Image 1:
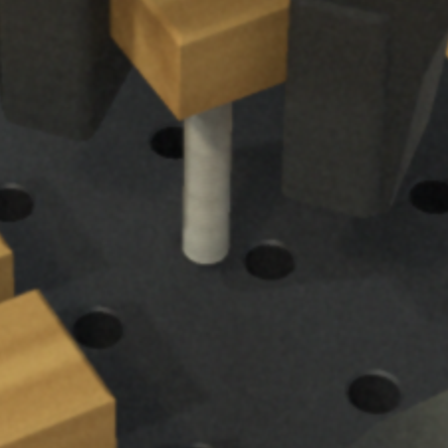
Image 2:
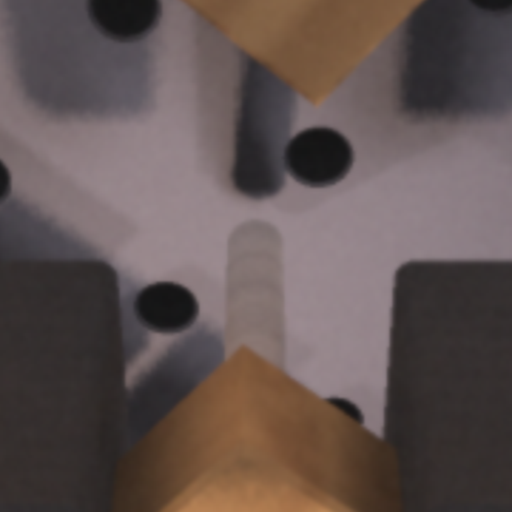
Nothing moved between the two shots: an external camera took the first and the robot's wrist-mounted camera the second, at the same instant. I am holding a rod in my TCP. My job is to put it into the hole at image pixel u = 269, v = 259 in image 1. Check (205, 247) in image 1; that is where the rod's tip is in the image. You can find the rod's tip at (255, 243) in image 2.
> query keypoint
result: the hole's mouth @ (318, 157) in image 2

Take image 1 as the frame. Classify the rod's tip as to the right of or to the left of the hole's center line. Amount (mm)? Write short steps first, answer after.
Tip at (205, 247), hole at (269, 259)
Gap along the axis ≈ 4.3 mm
Pushed straight in, it lands at (205, 280)
Its miss has a component of 63.7 px left
Scale that way ≈ 10.95 px/mm
Offset = 63.7 / 10.95 = 5.8 mm
Final answer: 5.8 mm left

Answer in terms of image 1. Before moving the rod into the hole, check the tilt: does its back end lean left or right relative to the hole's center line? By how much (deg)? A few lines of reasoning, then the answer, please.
Tip at (205, 247)
20 mm back along its center line: (208, 85)
If it were straight, that would be at (208, 85)
The difference has a component of 0.0 px right
At about 11.66 px/mm, that's 0.0 / 11.66 = 0.0 mm
Its back end leans asin(0.0 / 20) = 0° that way
Final answer: 0°

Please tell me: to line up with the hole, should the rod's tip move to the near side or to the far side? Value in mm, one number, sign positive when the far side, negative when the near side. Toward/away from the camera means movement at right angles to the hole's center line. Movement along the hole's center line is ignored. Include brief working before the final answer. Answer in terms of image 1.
Image 1: tip at (205, 247), hole at (269, 259)
Image 2: tip at (255, 243), hole at (318, 157)
Let g be the gap along the axis, d the offset away from image 1's camera, and s the offset to the right in image 1
s ≈ -5.8 mm
In image 1 it looks 0.8 mm out along the axis: 0.69 g + 0.72 d + 0.01 s = 0.8
In image 2 it looks 5.8 mm out along the axis: 0.51 g - 0.84 d - 0.2 s = 5.8
Solving: g = 4.3 mm, d = -2.9 mm
Final answer: 2.9

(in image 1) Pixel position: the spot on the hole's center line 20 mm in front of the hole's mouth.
(275, 101)

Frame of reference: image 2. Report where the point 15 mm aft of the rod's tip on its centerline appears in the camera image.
(255, 370)

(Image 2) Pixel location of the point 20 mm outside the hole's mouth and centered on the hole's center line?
(328, 320)

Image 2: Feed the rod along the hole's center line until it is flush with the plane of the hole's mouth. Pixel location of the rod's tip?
(255, 210)
